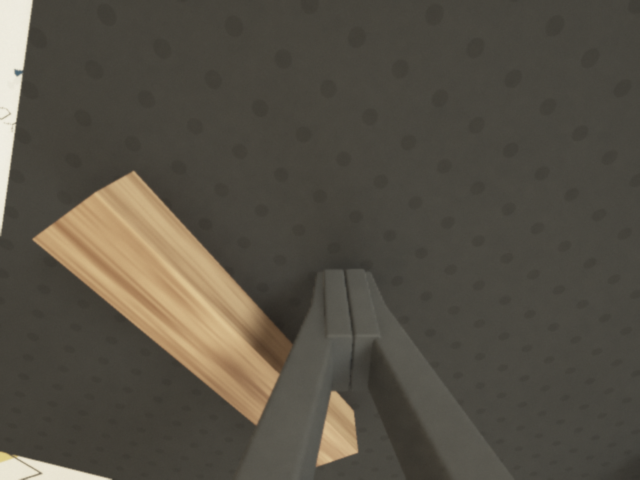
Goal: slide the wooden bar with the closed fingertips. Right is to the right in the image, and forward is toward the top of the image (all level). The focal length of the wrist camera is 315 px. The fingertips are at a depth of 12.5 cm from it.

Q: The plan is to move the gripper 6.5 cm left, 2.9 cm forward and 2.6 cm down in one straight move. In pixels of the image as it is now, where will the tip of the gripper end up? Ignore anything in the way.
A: (187, 202)

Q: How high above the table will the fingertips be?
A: -1.8 cm

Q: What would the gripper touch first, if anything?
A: The table
